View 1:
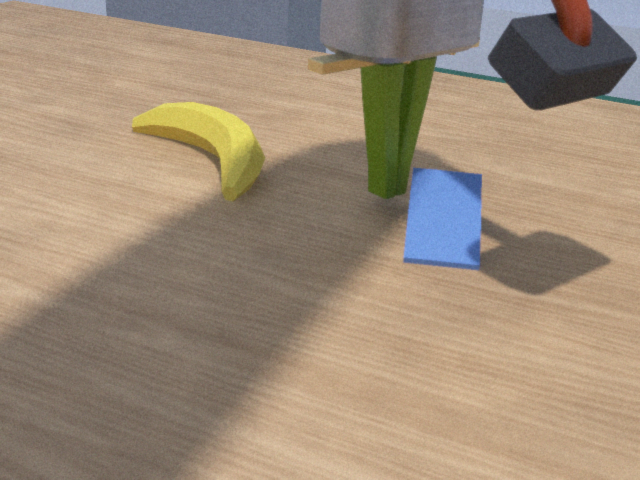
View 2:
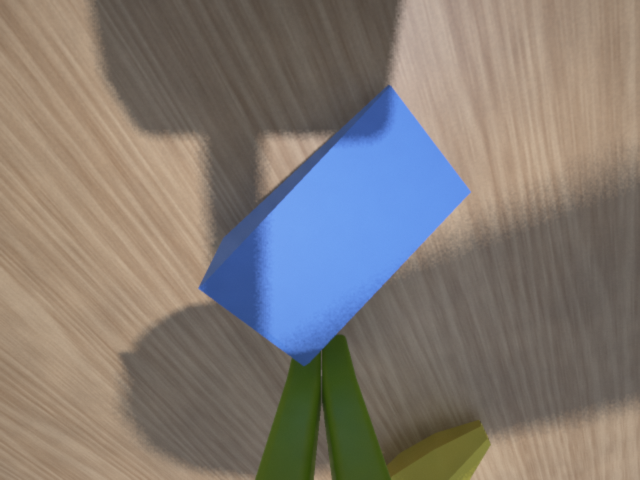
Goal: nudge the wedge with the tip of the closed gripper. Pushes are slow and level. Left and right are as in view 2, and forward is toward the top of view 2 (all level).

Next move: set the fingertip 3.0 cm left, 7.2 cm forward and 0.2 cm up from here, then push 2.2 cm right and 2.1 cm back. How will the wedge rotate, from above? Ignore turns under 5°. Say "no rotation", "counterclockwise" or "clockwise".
no rotation
